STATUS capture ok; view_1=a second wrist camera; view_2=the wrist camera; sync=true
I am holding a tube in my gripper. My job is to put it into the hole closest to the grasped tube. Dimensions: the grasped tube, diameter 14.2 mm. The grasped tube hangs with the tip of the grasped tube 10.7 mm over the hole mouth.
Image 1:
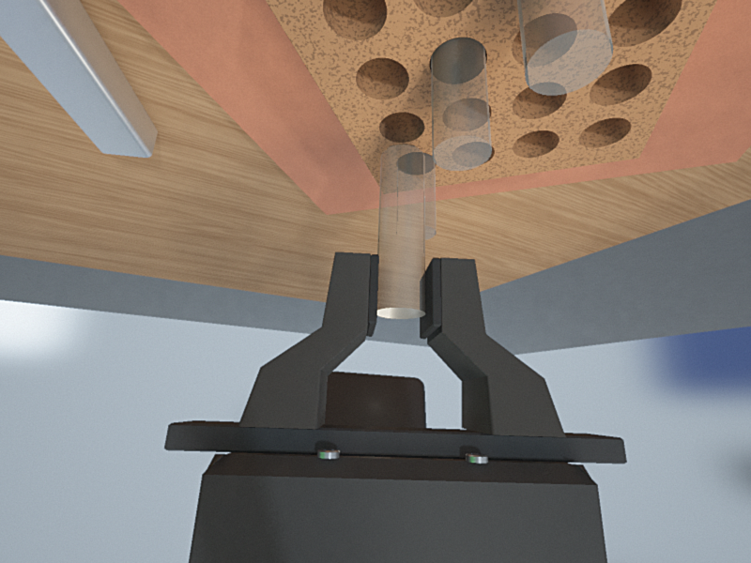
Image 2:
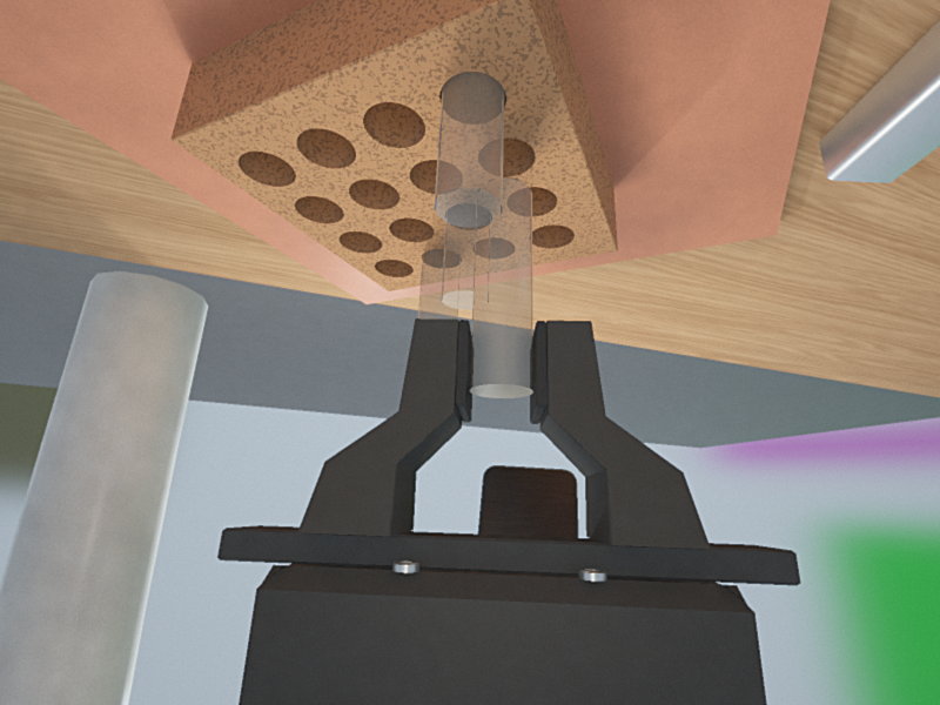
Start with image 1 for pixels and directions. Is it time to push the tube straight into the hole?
Yes. It's lined up and straight, so slide it straight in.
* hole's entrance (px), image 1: x=401, y=128
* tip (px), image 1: x=402, y=155
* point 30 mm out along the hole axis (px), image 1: x=400, y=209
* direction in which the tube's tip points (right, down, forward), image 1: [0.03, -0.95, 0.31]
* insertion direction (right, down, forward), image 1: [0.03, -0.95, 0.31]
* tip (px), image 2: x=504, y=192
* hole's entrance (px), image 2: x=506, y=158
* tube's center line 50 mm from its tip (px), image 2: x=501, y=382
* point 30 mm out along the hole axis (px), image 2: x=505, y=260
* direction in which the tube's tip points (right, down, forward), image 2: [0.03, -0.95, 0.31]
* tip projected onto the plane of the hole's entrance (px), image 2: x=505, y=158
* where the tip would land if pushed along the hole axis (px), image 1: x=403, y=128
